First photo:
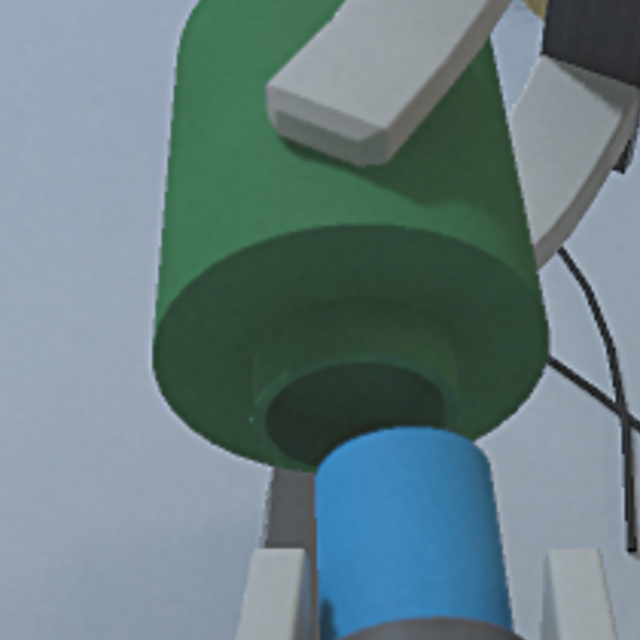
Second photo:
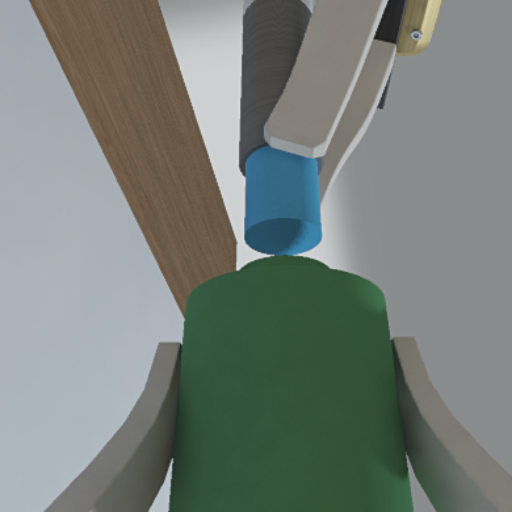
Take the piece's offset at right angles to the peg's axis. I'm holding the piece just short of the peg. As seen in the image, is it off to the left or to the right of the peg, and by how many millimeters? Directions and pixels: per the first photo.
To the left, 5.3 mm
